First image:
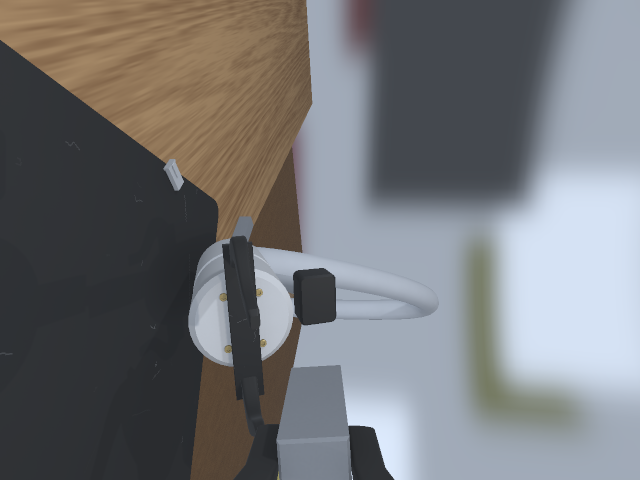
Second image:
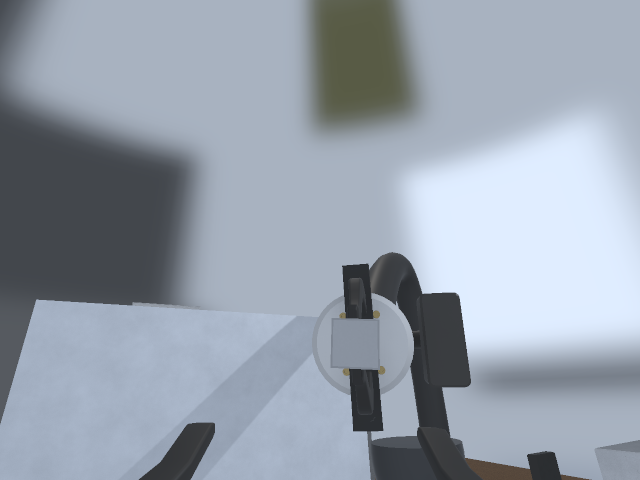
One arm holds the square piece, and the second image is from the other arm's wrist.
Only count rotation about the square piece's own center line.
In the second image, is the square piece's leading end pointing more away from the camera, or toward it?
Toward
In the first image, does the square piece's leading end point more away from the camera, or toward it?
Away
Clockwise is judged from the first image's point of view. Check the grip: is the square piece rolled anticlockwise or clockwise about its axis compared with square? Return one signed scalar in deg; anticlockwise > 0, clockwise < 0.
4.7
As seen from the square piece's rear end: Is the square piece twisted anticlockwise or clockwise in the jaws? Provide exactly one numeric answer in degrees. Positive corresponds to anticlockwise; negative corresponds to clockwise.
4.7
